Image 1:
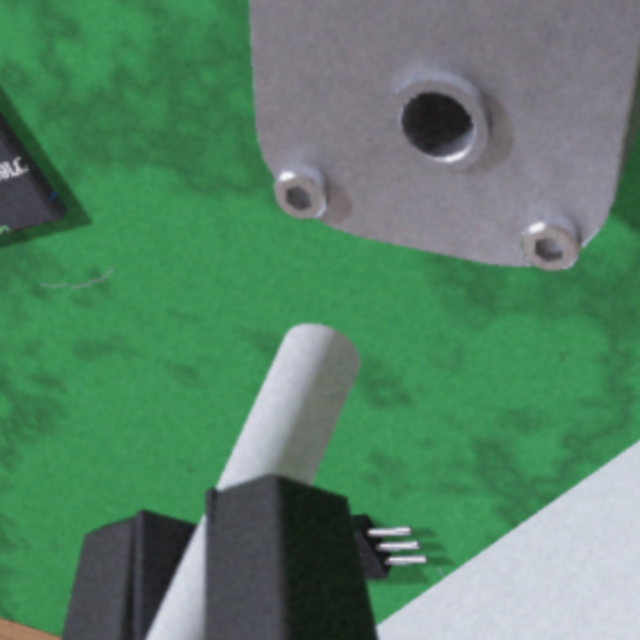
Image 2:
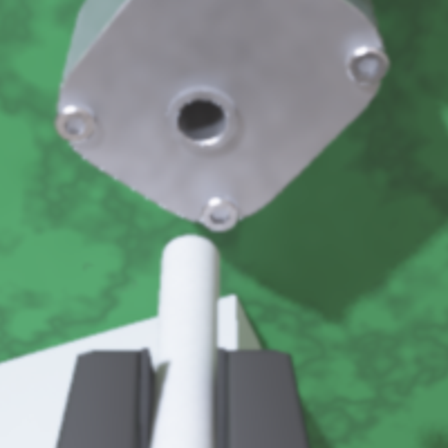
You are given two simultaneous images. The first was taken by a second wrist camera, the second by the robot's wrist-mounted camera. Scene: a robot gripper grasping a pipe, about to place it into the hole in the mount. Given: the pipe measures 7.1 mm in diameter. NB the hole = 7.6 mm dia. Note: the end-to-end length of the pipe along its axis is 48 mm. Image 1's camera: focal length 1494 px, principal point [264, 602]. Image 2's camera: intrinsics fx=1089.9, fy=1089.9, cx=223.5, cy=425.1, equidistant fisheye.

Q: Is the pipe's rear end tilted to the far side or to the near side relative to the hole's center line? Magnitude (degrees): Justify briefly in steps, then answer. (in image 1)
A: If it were straight, the pipe would be seen about 48° from end-on
It's seen about 49° from end-on
Its rear end leans 49 - 48 = 1° to the far side, so its tip points to the near side
Answer: far side, 1°
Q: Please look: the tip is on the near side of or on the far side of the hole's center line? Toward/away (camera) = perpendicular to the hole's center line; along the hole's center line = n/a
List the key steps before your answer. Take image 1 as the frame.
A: Image 1: tip at [322, 353], hole at [436, 127]
Image 2: tip at [191, 258], hole at [202, 121]
Let g be the gap along the axis, d the offset away from image 1's camera, and s the offset to the right in image 1
s ≈ -0.4 mm
In image 1 it looks 21.3 mm out along the axis: 0.62 g + 0.78 d = 21.3
In image 2 it looks -0.8 mm across the axis (right is positive): -0.82 d + 0.58 s = -0.8
Solving: g = 33.5 mm, d = 0.7 mm
Answer: far side
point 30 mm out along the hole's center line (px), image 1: [341, 325]
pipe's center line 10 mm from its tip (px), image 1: [286, 436]
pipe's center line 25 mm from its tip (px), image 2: [185, 406]
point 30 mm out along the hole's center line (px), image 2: [198, 241]
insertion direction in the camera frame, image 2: [0.00, -0.73, 0.68]
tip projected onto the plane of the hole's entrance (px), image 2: [196, 121]
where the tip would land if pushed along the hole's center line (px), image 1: [430, 130]
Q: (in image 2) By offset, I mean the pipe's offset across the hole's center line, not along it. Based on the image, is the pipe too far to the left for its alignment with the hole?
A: Yes
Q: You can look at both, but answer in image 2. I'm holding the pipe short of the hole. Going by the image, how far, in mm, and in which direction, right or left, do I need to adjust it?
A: 0.8 mm, right
